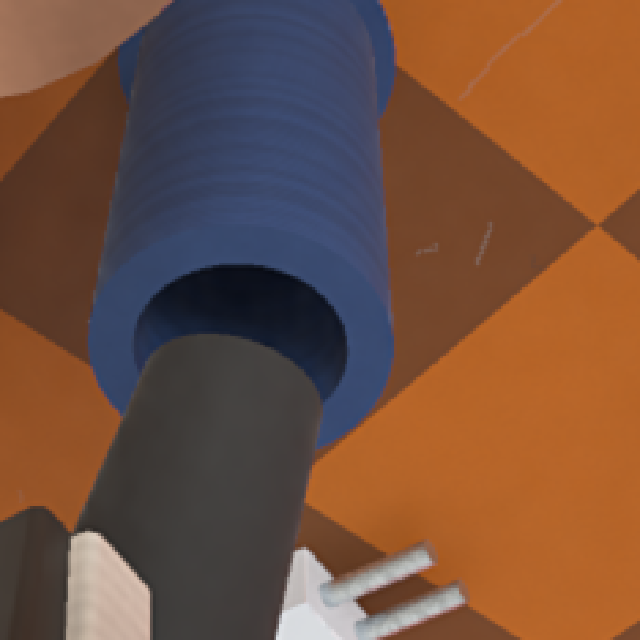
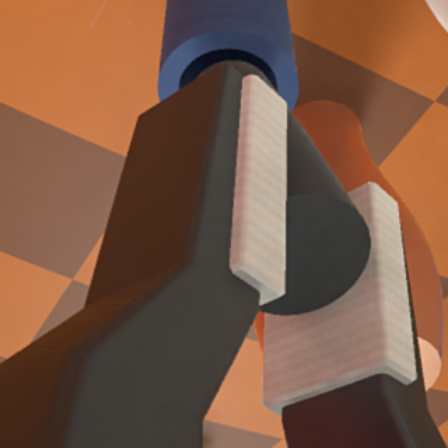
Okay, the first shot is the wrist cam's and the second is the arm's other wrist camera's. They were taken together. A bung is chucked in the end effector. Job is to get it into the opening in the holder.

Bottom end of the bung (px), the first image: [232, 396]
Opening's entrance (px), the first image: [240, 351]
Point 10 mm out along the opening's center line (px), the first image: [234, 445]
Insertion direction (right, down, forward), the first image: [0.10, -0.64, 0.76]
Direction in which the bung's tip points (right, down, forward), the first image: [0.28, -0.75, 0.60]
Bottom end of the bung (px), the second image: [229, 100]
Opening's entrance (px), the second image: [228, 89]
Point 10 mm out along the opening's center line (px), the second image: [228, 130]
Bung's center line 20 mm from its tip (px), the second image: [257, 163]
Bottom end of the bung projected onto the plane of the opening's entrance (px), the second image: [229, 85]
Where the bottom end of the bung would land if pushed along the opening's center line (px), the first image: [234, 360]
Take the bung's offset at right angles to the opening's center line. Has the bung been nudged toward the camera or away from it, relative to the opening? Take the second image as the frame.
Toward it
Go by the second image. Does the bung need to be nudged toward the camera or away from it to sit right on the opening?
Away from it
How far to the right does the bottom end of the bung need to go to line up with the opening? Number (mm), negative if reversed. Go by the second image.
-0.3
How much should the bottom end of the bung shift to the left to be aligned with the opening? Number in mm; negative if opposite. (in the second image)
0.3
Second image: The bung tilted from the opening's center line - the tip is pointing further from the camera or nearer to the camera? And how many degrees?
12 degrees further
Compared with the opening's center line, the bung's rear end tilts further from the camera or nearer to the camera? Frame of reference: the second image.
Nearer
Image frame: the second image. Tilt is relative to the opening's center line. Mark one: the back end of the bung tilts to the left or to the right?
right
